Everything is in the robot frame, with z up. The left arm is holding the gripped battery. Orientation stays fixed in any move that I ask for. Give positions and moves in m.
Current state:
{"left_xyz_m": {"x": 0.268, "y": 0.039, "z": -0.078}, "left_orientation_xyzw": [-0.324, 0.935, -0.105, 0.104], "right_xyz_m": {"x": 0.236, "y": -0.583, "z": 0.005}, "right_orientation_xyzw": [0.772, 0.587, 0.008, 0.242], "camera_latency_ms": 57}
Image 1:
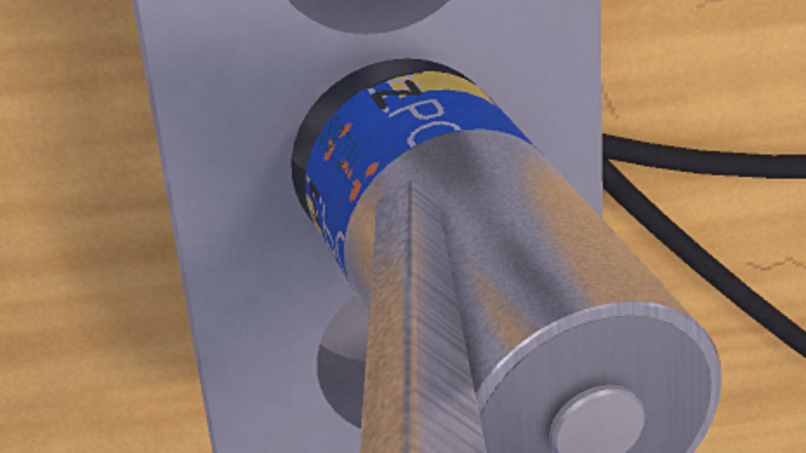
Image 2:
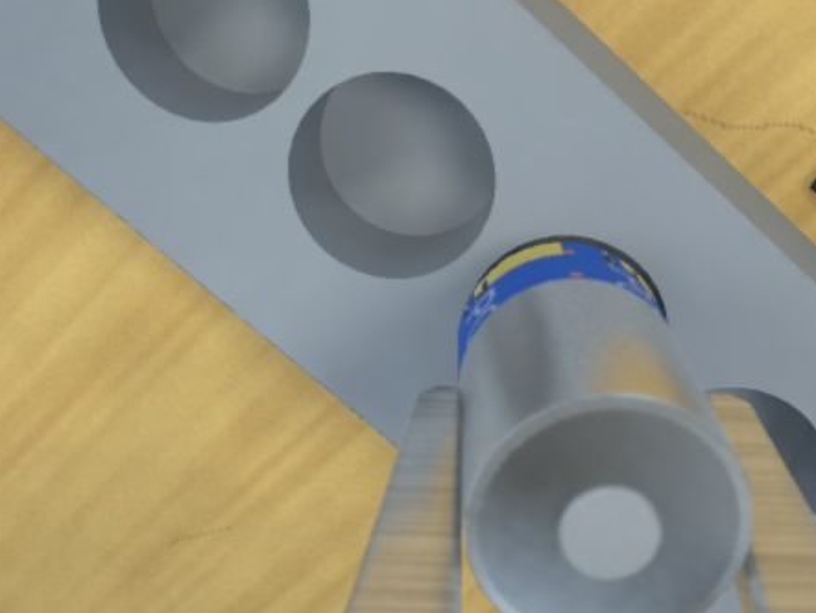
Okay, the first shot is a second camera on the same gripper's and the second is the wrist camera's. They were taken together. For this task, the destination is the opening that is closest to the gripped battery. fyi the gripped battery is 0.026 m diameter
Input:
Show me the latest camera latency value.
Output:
57 ms

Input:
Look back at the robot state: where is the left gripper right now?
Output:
{"x": 0.268, "y": 0.039, "z": -0.078}
